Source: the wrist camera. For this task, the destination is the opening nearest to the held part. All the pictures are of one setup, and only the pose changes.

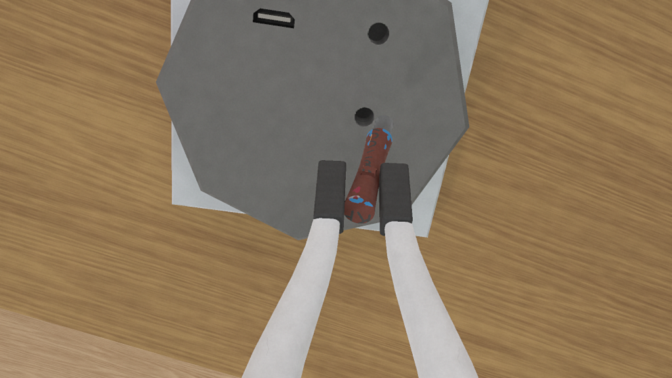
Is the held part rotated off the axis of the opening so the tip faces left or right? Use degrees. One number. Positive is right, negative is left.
14

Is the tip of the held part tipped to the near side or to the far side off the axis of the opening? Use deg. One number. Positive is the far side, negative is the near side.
-8
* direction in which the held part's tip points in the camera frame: [0.22, -0.57, 0.80]
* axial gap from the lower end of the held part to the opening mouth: 1.23 cm

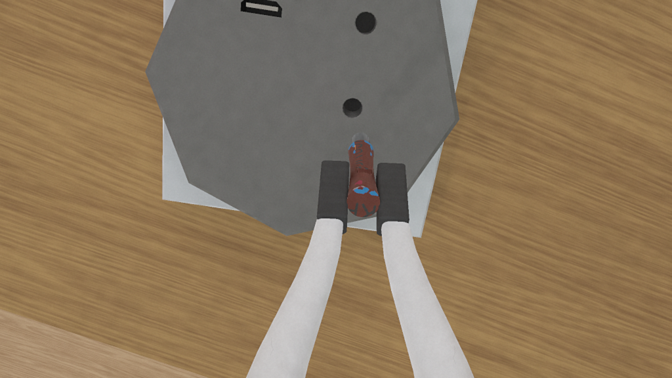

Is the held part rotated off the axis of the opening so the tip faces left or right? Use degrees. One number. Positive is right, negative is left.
0

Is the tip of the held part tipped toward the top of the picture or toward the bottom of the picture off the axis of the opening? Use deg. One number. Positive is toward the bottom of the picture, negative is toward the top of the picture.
-3
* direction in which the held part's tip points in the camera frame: [0.03, -0.41, 0.91]

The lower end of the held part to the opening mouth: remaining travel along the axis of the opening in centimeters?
Unclear when looking along the axis: roughly 0.70 to 2.50 cm. A look from the side would settle it.

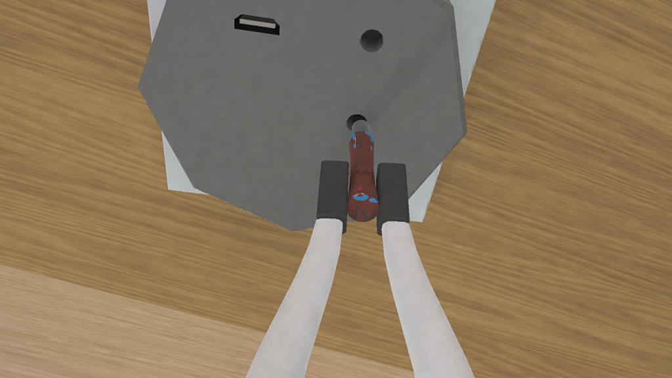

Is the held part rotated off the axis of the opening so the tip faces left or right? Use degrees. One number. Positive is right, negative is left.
0

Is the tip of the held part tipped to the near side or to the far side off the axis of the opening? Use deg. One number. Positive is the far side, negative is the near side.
5
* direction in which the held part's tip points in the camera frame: [0.04, -0.53, 0.85]
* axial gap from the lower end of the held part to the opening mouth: 0.28 cm
